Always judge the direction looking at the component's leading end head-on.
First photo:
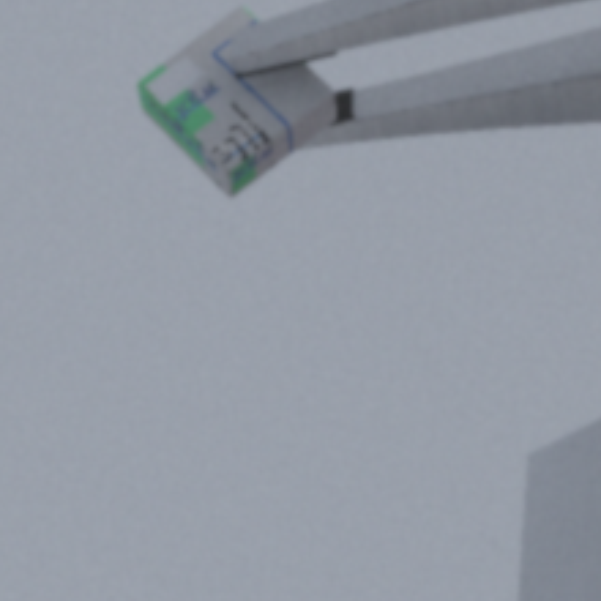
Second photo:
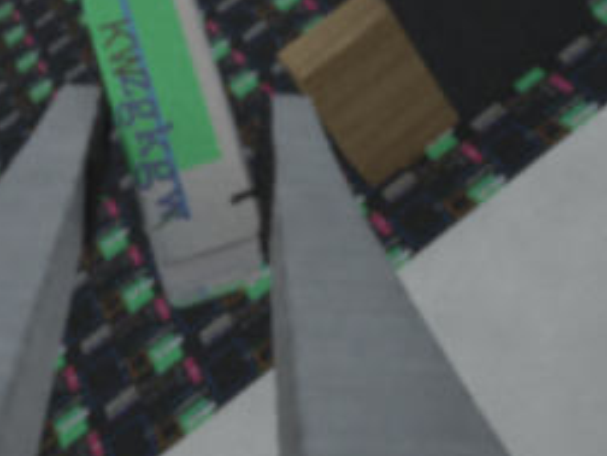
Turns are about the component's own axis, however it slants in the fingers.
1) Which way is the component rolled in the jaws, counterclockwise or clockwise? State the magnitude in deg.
Clockwise, 19.7°

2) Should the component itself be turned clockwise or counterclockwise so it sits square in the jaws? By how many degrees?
Counterclockwise, 19.7°
